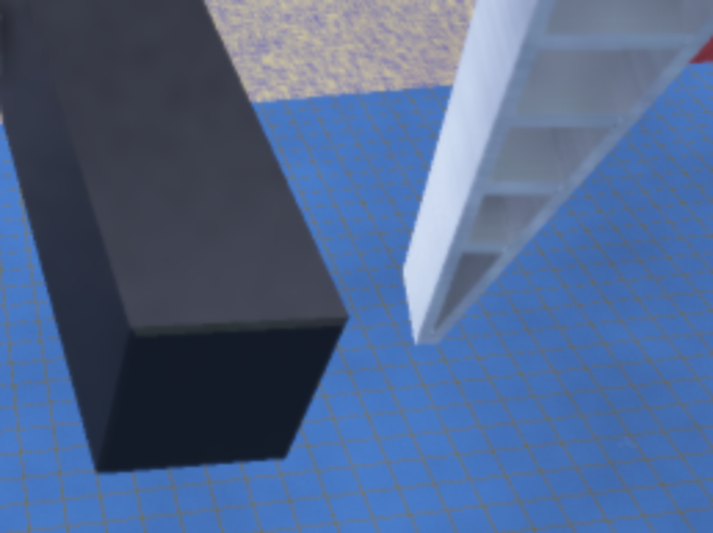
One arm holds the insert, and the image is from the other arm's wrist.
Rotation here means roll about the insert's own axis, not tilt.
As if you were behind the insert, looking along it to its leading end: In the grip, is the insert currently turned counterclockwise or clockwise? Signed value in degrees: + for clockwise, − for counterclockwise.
-5

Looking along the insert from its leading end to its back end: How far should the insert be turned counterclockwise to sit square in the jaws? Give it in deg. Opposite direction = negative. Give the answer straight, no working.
5

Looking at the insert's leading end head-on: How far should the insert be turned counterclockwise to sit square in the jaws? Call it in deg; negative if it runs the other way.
5
